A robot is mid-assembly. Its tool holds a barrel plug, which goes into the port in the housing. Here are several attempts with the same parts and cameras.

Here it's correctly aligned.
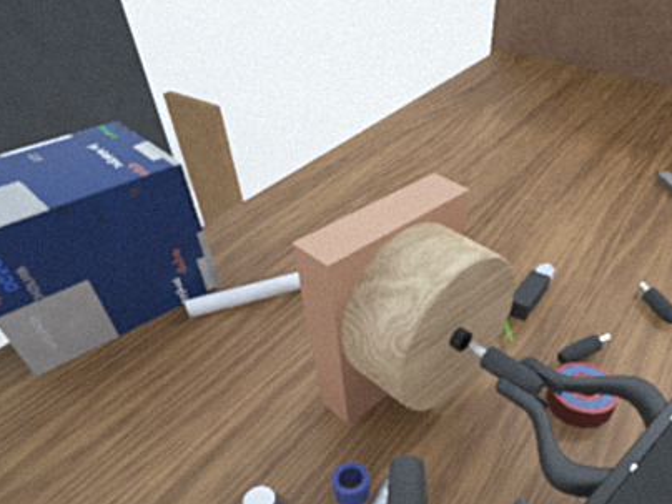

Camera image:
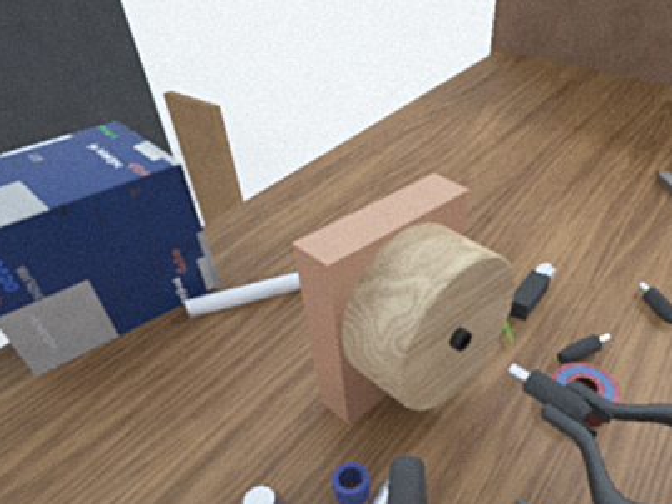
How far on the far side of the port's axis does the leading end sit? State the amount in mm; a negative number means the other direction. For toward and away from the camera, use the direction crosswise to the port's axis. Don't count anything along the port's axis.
-1.5

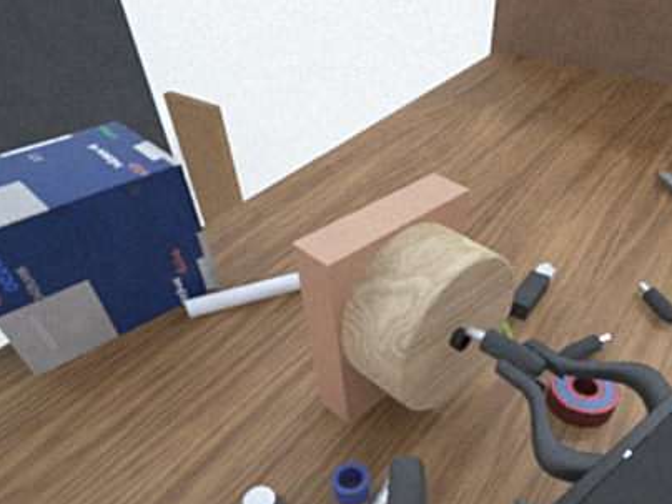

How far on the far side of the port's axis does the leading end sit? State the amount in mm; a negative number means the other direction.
-7.4

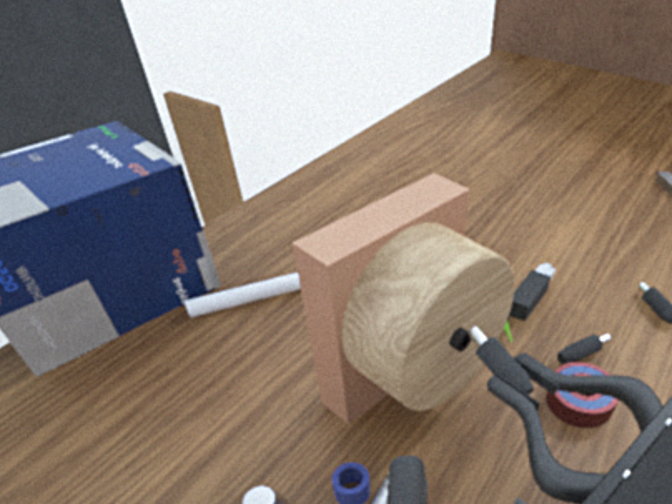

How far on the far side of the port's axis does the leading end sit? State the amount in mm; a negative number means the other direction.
-7.9

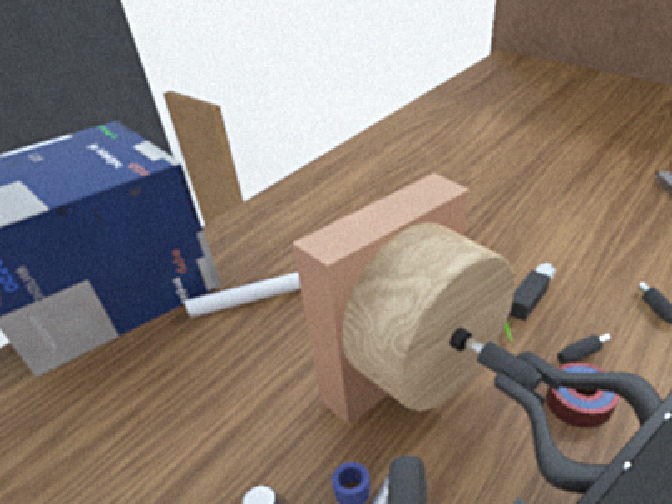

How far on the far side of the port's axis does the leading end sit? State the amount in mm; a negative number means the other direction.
0.9

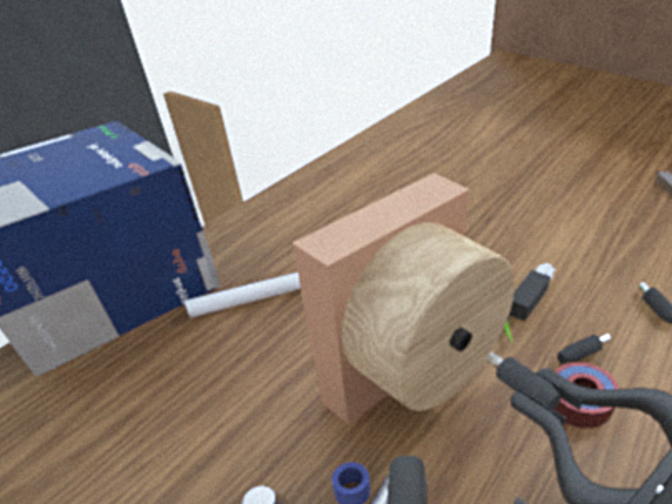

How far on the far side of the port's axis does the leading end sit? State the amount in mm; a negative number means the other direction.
-1.3

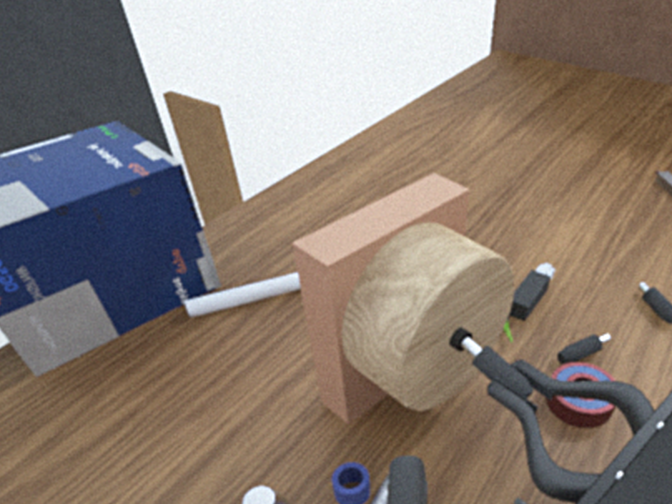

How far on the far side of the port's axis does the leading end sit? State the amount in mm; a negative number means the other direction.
-2.9

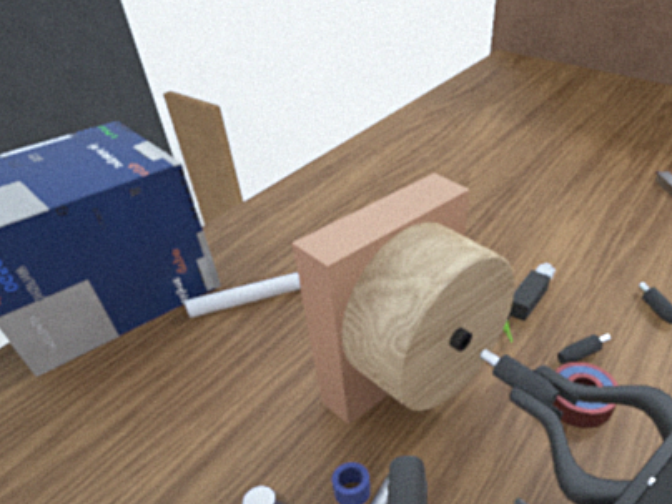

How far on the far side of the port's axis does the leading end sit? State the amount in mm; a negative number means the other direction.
0.0
